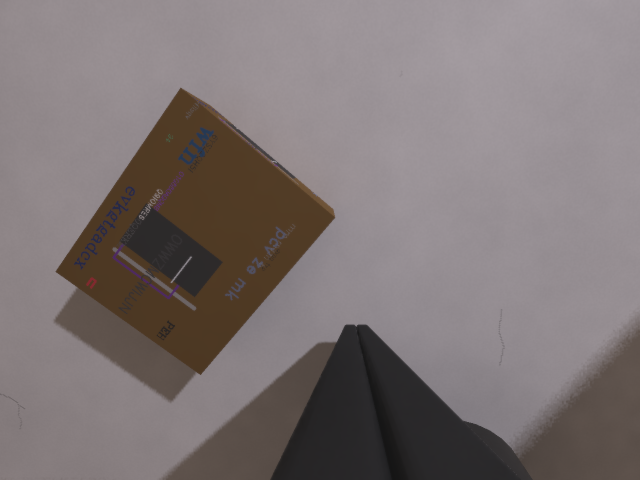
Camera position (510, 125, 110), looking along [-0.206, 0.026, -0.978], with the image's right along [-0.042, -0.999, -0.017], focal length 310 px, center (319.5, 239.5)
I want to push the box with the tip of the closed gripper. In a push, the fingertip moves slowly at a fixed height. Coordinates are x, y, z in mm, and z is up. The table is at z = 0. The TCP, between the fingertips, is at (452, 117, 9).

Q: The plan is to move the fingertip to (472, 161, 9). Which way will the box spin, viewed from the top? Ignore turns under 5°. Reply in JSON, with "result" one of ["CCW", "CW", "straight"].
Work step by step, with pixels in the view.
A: The push goes from (355, 339) to (225, 289).
In the view, it goes mostly left.
The center of mass is at (205, 237).
The push's line passes below the center of mass.
Pushing left, below the center of mass, turns it clockwise.
Answer: {"result": "CW"}

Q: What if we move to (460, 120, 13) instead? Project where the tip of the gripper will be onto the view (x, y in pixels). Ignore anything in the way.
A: (346, 323)
